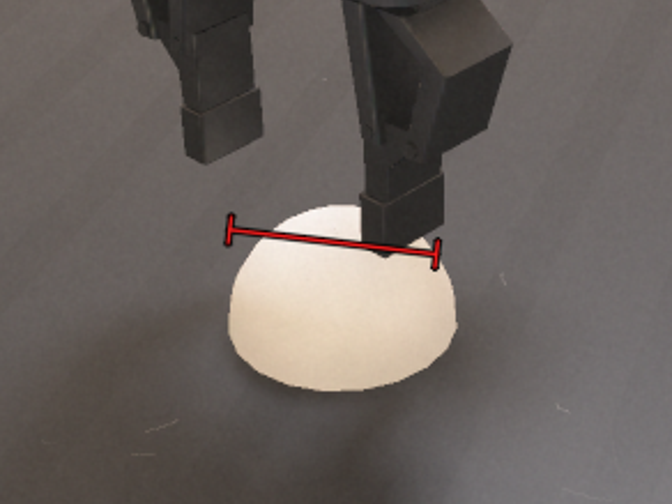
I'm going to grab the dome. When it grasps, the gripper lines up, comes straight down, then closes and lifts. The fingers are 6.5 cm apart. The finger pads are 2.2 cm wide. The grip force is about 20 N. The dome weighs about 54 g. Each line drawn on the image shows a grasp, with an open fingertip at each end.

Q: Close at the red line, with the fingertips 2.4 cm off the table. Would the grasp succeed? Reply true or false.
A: false
